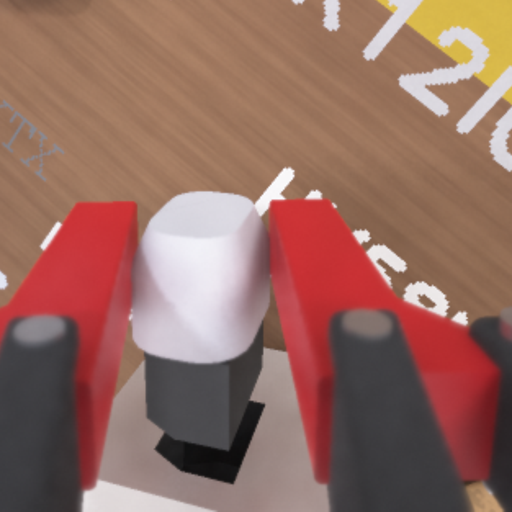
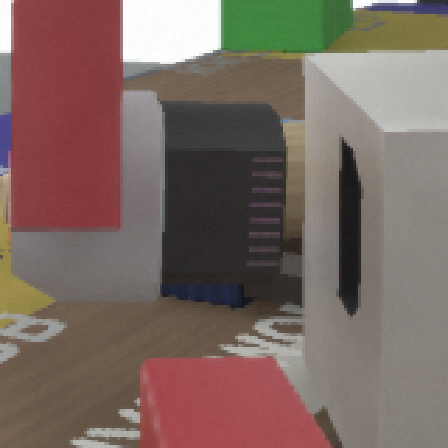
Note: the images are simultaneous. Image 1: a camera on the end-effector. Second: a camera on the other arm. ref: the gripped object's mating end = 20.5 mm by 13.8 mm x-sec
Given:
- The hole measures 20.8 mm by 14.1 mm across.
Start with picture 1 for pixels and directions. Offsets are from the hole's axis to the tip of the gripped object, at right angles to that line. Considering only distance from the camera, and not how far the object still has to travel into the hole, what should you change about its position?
Move it farther from the camera
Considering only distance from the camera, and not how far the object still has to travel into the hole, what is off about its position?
It is too close to the camera
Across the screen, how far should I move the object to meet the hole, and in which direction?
1.0 mm to the right
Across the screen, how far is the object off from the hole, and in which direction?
1.0 mm to the left
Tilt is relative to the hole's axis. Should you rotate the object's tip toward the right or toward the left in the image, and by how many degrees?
Toward the left, 2.3°
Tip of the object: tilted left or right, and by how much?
Right by 2.3°
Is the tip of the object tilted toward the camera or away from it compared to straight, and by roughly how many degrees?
Away from the camera, 2.4°
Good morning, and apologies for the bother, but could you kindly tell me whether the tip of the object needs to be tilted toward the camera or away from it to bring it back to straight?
Toward
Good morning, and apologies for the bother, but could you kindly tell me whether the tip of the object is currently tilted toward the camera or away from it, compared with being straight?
Away
